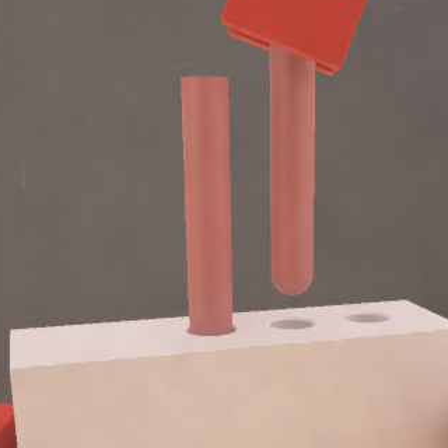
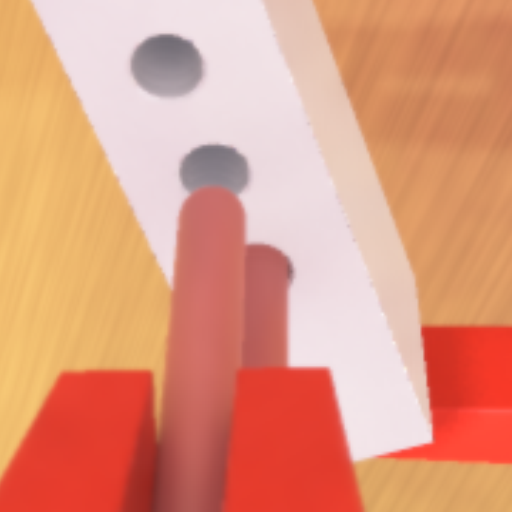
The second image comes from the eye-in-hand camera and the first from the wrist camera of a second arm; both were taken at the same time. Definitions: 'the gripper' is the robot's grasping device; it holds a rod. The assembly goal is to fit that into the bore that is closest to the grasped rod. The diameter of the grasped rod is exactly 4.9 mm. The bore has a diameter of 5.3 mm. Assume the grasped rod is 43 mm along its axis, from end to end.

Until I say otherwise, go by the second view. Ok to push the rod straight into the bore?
Yes. It's lined up and straight, so guide it straight in.

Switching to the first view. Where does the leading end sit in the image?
(291, 294)

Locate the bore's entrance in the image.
(291, 323)

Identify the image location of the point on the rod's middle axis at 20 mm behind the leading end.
(292, 115)

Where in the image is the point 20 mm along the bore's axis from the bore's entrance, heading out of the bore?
(291, 148)

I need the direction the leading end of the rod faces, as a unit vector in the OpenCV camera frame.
[0.00, 0.96, 0.28]

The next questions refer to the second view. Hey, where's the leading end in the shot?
(213, 201)

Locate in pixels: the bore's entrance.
(214, 175)

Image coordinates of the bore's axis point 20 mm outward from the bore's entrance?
(203, 344)

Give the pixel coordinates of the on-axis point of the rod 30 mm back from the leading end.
(195, 491)

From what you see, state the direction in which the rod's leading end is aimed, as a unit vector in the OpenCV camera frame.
[0.00, -0.59, 0.81]

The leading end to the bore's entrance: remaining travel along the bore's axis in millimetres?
3.5 mm

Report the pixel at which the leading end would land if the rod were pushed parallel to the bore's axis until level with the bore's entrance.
(215, 175)

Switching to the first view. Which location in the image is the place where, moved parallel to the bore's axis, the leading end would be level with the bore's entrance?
(291, 323)
